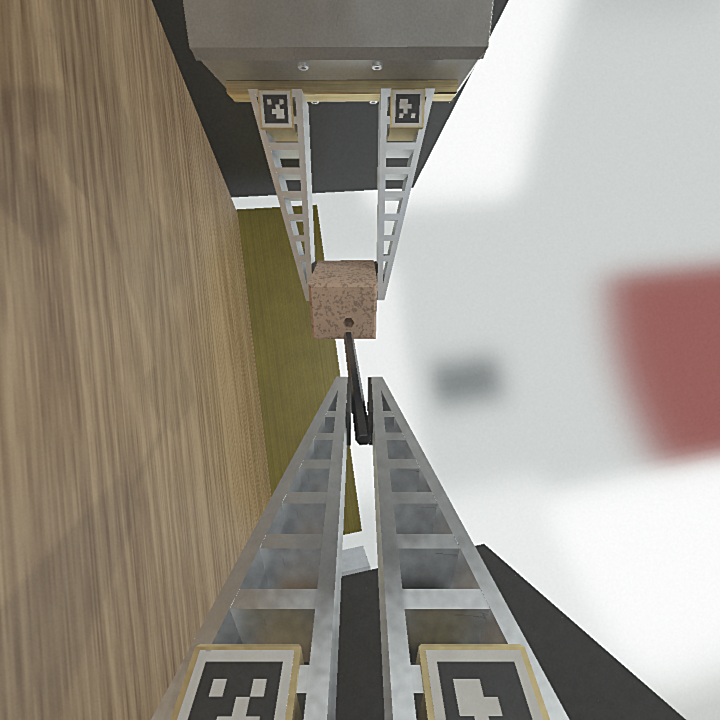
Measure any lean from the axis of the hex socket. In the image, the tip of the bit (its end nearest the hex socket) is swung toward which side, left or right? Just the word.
left

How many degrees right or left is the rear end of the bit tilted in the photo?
5° right.

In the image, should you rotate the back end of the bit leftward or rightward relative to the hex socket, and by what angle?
Leftward, 5°

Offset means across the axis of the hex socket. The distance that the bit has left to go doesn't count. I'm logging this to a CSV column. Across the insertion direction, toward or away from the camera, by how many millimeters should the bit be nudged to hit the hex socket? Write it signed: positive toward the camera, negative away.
7

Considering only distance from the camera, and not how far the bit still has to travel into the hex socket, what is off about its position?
It is too far from the camera
